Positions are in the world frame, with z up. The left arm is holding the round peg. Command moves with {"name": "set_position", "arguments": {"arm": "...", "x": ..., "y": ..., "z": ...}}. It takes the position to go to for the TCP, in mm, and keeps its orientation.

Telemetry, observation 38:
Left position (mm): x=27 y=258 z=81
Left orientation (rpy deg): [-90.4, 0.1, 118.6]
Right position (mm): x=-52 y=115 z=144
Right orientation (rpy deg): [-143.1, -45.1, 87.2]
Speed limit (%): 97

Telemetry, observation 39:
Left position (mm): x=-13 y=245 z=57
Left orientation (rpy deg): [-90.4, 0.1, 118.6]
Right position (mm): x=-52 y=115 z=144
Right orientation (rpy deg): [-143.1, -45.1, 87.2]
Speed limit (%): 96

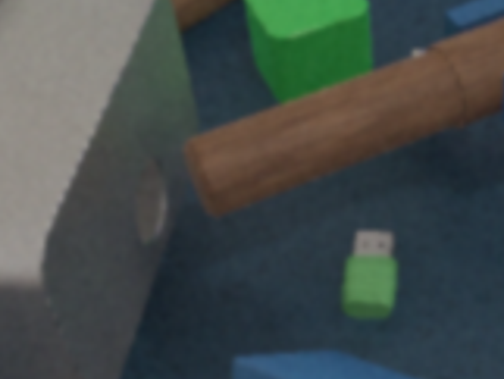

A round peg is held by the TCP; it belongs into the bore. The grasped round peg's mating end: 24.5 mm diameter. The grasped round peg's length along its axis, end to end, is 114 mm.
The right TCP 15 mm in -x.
{"name": "set_position", "arguments": {"arm": "right", "x": -67, "y": 115, "z": 144}}

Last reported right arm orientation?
[-143.1, -45.1, 87.2]
